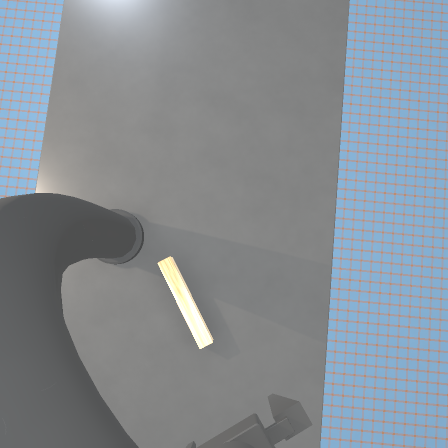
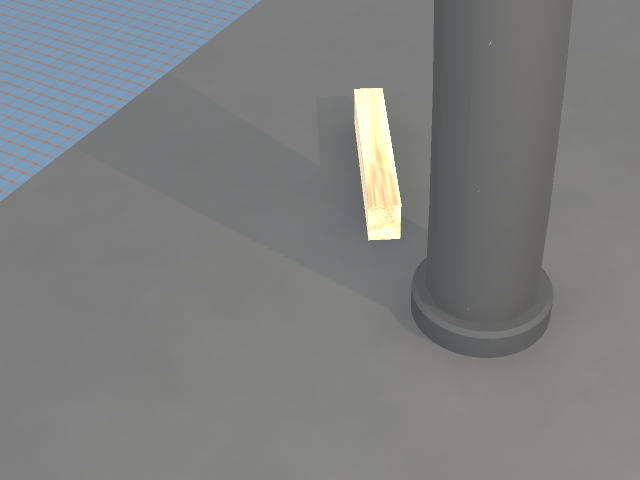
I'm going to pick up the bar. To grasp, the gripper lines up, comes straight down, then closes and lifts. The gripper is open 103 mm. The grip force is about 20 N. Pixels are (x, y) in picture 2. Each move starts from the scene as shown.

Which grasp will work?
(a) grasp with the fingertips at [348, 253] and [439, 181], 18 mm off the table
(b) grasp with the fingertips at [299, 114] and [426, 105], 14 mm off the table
(b)
